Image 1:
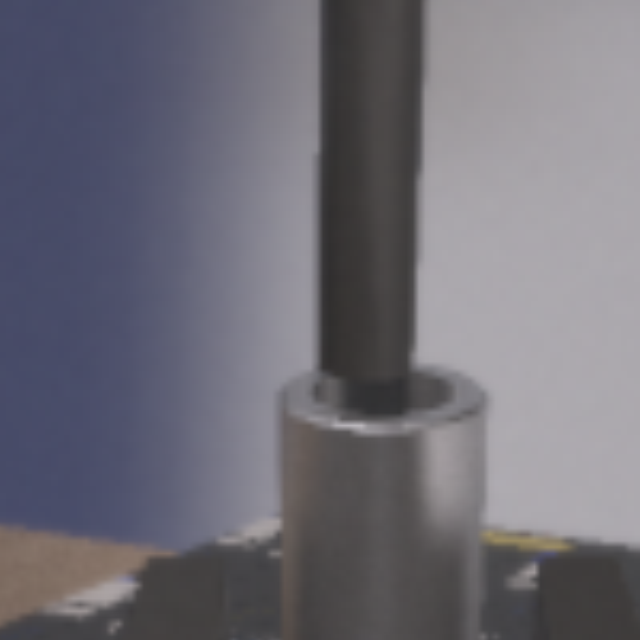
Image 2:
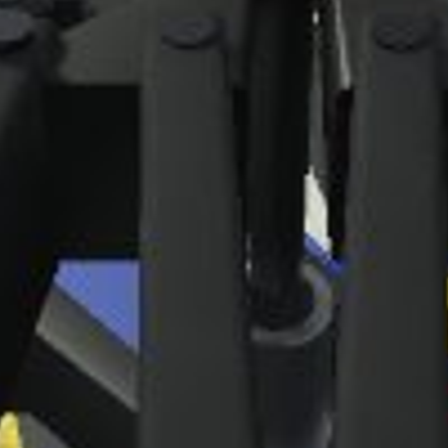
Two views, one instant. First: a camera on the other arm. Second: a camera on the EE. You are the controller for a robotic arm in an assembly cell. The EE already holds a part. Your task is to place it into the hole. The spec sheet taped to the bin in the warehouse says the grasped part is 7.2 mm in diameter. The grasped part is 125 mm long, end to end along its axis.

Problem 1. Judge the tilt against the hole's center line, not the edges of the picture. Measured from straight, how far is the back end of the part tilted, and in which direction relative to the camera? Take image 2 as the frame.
2.5°, toward the camera
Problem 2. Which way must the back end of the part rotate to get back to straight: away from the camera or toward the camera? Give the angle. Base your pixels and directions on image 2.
Away from the camera, 2.5°
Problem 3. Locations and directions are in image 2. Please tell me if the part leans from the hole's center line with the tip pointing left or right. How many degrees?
0.7° left
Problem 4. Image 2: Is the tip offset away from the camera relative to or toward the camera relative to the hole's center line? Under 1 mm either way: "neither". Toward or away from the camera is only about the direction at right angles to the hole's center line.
Away
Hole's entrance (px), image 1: (383, 391)
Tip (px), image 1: (364, 367)
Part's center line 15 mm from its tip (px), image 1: (369, 158)
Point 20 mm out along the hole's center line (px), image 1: (385, 116)
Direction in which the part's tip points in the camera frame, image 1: [-0.02, 0.91, 0.42]
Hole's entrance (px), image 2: (274, 298)
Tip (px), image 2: (275, 273)
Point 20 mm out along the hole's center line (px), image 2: (276, 184)
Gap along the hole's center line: 2 mm
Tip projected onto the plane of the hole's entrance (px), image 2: (274, 286)
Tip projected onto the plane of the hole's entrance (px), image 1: (364, 397)
